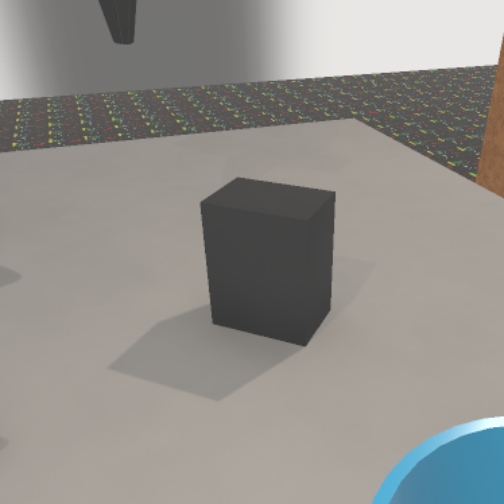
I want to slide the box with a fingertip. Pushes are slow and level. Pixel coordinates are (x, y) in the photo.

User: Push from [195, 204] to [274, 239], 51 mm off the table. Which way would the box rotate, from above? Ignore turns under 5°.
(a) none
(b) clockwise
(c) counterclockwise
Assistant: b
